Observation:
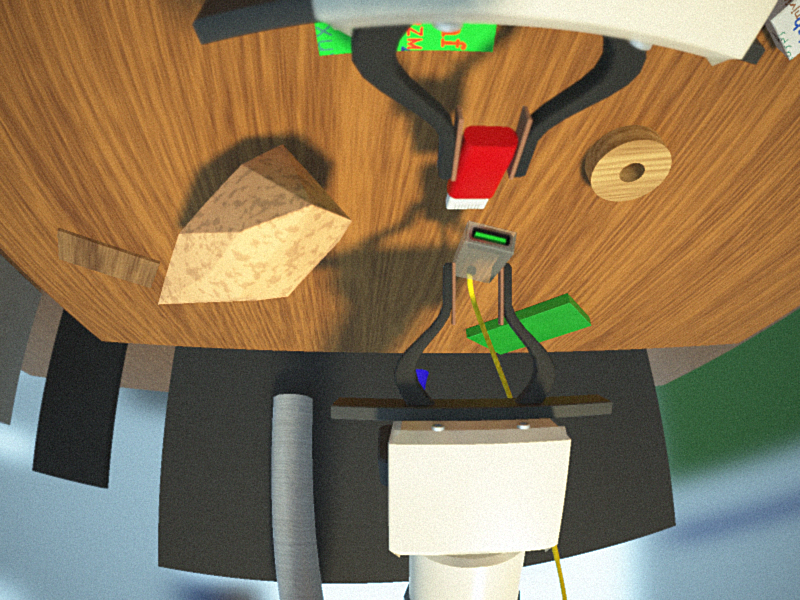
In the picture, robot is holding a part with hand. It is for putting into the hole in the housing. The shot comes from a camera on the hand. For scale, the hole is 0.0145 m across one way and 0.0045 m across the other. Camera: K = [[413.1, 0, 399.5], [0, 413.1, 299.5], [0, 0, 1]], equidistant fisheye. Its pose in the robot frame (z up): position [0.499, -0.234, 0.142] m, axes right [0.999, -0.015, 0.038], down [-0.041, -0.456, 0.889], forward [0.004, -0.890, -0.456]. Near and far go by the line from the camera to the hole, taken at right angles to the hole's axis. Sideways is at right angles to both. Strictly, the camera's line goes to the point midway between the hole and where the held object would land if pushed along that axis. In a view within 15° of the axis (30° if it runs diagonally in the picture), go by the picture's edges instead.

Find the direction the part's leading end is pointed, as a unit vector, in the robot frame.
[-0.03, -0.97, -0.24]
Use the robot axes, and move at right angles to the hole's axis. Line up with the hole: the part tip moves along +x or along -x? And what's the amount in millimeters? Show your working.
Move right ≈ 13.5 mm, along [0.89, -0.12, 0.45]
Move to the far side ≈ -6.4 mm, along [0.46, 0.23, -0.86]
x: 13.5 × 0.89 + -6.4 × 0.46 = 9.1 mm
=> +x, 9.1 mm
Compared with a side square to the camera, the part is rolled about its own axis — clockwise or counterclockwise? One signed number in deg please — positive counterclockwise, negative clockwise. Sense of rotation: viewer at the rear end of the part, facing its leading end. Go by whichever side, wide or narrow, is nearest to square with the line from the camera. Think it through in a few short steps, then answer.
Across its leading end, its midline runs from (445, 204) to (483, 203)
Square to the camera, that would run from (447, 196) to (483, 211)
So it's rolled about 26° counterclockwise
=> 26
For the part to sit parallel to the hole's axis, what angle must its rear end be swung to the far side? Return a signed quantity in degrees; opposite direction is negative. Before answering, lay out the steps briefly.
If it were straight, the part would be seen about 27° from end-on
It's seen about 29° from end-on
Its rear end leans 29 - 27 = 2° to the far side, so its leading end points to the near side
=> -2
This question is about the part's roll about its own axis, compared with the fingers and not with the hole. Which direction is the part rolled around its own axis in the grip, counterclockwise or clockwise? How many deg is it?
0°
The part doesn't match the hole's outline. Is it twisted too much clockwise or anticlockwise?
anticlockwise
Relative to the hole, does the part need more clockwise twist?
Yes.
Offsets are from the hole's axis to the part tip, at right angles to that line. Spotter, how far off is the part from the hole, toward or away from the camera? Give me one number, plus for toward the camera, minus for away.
-6.4 mm
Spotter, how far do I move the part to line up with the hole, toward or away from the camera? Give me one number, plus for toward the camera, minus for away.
+6.4 mm
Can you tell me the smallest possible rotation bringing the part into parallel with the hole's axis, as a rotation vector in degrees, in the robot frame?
[1, -1, 2]
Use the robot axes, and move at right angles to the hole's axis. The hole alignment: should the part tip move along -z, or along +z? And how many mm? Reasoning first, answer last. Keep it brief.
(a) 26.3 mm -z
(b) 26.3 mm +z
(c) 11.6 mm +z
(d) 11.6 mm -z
Move right ≈ 13.5 mm, along [0.89, -0.12, 0.45]
Move to the far side ≈ -6.4 mm, along [0.46, 0.23, -0.86]
z: 13.5 × 0.45 + -6.4 × -0.86 = 11.6 mm
=> c
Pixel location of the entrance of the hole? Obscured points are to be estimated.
(491, 236)
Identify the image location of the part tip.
(465, 203)
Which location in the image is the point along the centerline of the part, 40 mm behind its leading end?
(489, 141)
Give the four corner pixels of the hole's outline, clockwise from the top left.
(473, 226), (511, 235), (509, 246), (470, 237)
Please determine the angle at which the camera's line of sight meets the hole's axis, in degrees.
24°
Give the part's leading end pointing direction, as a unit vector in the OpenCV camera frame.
[-0.03, 0.23, 0.97]
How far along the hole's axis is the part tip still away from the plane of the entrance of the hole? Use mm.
2.8 mm
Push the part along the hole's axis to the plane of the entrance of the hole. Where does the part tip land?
(464, 207)
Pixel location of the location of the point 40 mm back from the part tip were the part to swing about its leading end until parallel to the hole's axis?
(484, 143)
